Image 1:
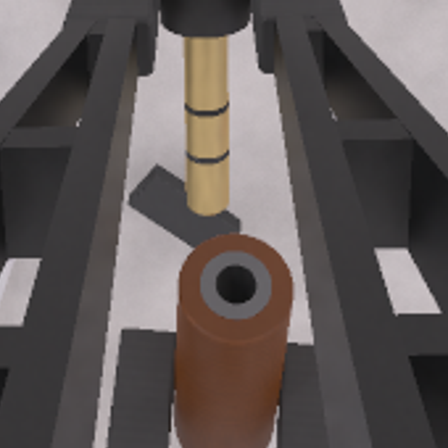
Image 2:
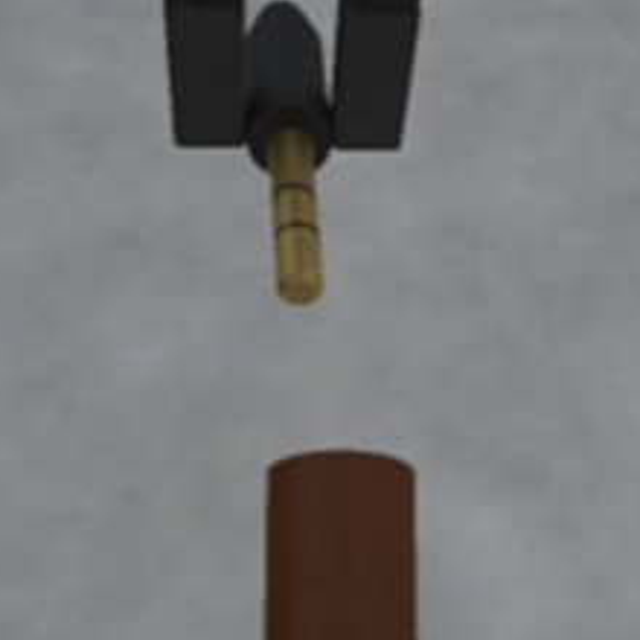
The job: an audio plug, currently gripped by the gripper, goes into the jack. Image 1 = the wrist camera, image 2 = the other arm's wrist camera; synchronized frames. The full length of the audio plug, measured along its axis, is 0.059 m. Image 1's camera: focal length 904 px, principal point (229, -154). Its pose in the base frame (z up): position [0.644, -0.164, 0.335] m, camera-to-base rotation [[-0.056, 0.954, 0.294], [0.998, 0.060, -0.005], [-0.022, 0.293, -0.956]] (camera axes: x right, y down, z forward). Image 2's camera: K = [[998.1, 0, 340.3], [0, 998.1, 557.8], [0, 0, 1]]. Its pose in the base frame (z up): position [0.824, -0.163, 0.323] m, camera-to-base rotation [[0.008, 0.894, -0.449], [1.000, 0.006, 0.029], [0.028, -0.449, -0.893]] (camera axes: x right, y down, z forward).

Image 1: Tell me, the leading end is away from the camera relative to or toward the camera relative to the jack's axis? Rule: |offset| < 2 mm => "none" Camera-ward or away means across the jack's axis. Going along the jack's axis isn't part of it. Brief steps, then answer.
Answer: Image 1: leading end at (208, 206), jack at (236, 284)
Image 2: leading end at (300, 293), jack at (340, 471)
Let g be the gap along the axis, d the offset away from image 1's camera, and s the offset to the right in image 1
s ≈ -5.2 mm
In image 1 it looks 10.0 mm out along the axis: 0.53 g + 0.85 d + 0.03 s = 10.0
In image 2 it looks 23.1 mm out along the axis: 0.96 g - 0.28 d = 23.1
Solving: g = 23.3 mm, d = -2.6 mm
=> Toward
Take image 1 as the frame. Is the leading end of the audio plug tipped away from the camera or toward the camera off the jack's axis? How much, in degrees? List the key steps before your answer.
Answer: If it were straight, the audio plug would be seen about 36° from end-on
It's seen about 55° from end-on
Its back end leans 55 - 36 = 19° away from the camera, so its leading end points toward the camera
=> Toward, 19°
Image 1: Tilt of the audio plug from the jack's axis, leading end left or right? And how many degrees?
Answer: Right, 4°
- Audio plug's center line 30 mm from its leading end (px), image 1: (205, 19)
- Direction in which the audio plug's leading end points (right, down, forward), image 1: [0.01, 0.97, 0.23]
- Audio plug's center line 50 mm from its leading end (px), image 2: (283, 59)
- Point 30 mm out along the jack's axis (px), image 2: (340, 256)
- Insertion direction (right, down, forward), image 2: [0.00, 0.98, -0.20]
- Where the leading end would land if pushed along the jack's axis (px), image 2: (299, 465)
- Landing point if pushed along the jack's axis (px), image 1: (203, 296)
